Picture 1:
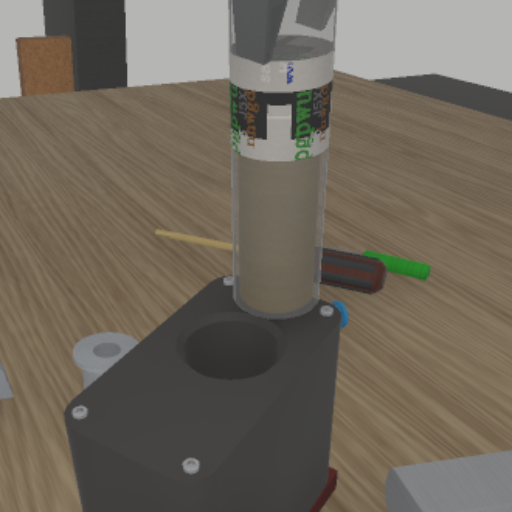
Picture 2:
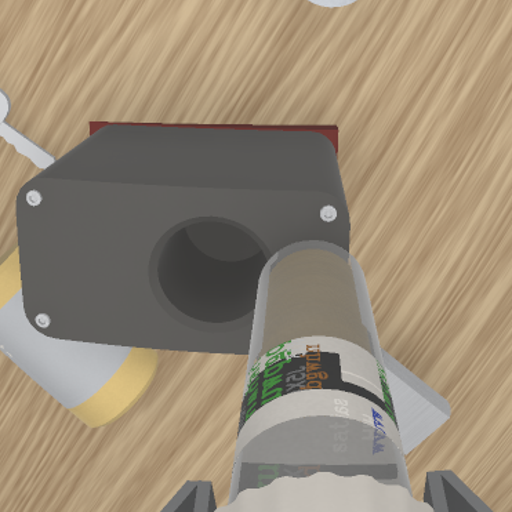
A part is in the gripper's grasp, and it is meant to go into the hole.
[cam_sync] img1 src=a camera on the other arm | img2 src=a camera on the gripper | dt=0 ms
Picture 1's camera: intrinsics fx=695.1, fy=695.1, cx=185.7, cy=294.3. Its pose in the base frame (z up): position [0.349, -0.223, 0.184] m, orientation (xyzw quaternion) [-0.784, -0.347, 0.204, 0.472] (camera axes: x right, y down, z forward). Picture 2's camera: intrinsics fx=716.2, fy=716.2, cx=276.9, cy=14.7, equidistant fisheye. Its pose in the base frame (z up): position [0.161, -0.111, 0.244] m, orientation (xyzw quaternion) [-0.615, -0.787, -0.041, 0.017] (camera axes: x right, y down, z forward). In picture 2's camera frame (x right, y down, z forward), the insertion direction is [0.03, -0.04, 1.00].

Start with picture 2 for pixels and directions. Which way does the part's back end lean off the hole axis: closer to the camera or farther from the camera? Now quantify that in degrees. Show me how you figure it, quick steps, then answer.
Leading end at [312, 288]
50 mm back along its center line: [316, 396]
If it were straight, that would be at [316, 396]
The difference has a component of 0.0 px farther from the camera
At about 4.46 px/mm, that's 0.0 / 4.46 = 0.0 mm
Its back end leans asin(0.0 / 50) = 0° that way
=> 0 degrees

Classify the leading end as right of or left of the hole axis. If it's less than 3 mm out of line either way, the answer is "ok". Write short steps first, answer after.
Leading end at [312, 288], hole at [211, 276]
Gap along the axis ≈ 2.3 mm
Pushed straight in, it lands at [311, 284]
Its miss has a component of 100.4 px right
Scale that way ≈ 4.03 px/mm
Offset = 100.4 / 4.03 = 24.9 mm
=> right
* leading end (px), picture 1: [275, 297]
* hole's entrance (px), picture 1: [231, 343]
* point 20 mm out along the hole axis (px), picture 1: [230, 285]
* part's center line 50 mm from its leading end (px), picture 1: [279, 144]
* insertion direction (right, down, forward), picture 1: [0.05, 0.84, 0.55]
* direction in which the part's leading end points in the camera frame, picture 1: [0.05, 0.84, 0.55]
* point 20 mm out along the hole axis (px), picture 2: [201, 310]
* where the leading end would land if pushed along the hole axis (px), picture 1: [275, 303]

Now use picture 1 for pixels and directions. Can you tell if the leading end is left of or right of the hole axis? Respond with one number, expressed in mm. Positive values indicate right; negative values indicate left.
13.4

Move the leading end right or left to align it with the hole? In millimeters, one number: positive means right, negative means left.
-13.4
